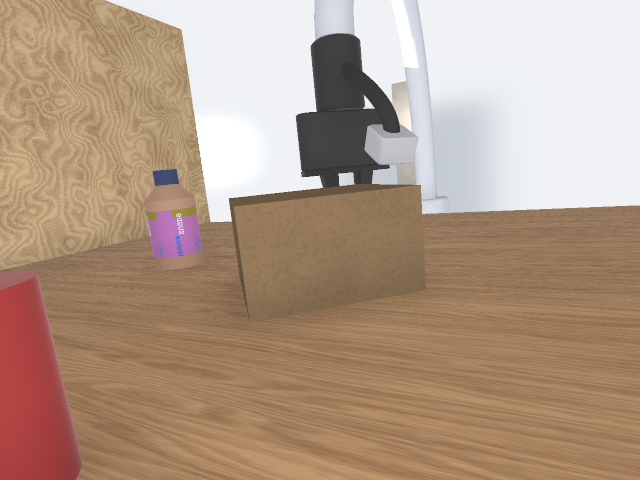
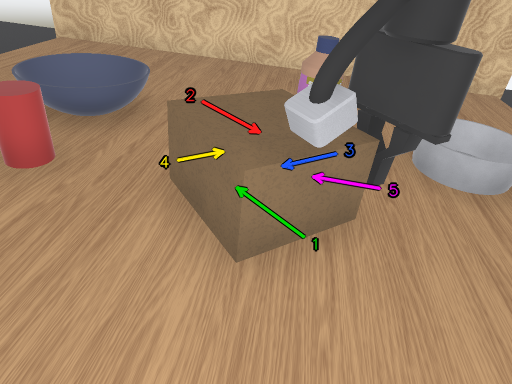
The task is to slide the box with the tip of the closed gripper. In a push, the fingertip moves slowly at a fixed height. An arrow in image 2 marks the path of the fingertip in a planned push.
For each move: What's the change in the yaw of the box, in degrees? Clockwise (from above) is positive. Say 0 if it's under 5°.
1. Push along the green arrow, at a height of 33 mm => 26
